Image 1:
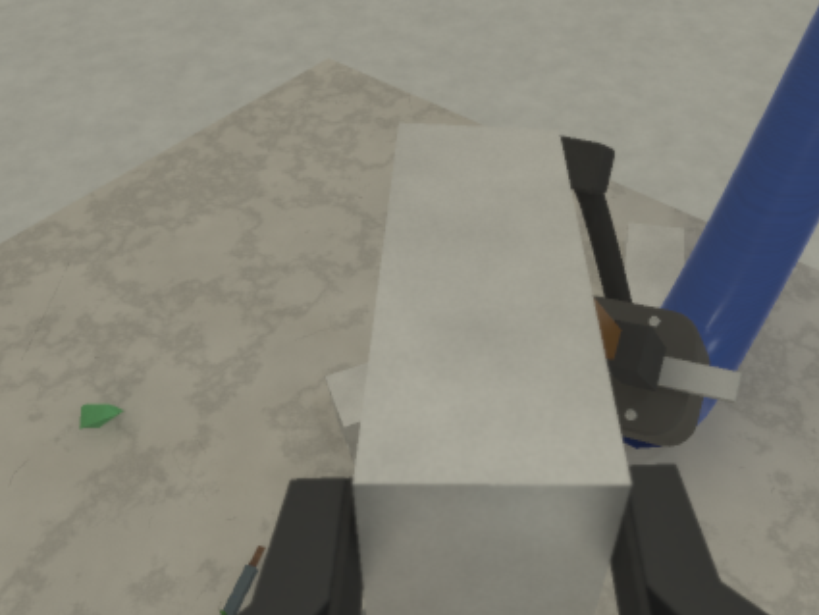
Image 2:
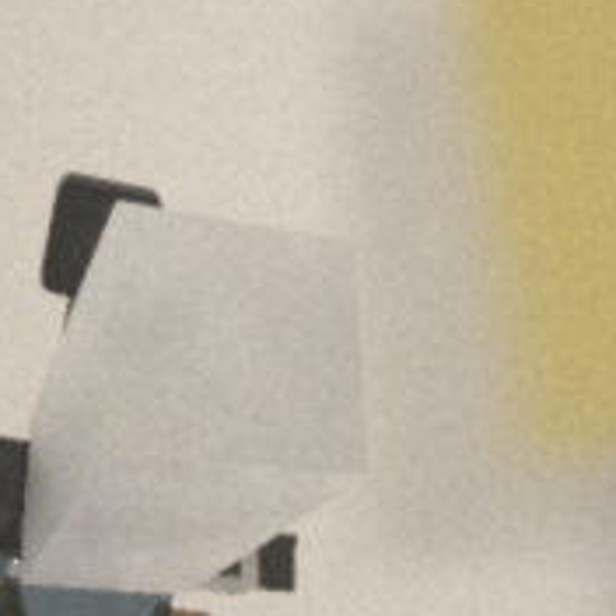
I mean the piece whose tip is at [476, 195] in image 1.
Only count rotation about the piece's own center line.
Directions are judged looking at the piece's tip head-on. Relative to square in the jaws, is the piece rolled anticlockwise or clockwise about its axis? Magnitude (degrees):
anticlockwise, 4°
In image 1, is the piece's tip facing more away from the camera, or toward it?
away
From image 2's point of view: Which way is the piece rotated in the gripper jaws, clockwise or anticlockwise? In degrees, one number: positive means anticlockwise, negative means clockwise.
+4
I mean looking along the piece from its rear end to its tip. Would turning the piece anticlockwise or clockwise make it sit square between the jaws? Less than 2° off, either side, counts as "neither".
anticlockwise
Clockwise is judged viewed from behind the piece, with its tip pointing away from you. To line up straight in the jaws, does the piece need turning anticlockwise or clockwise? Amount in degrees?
anticlockwise, 4°
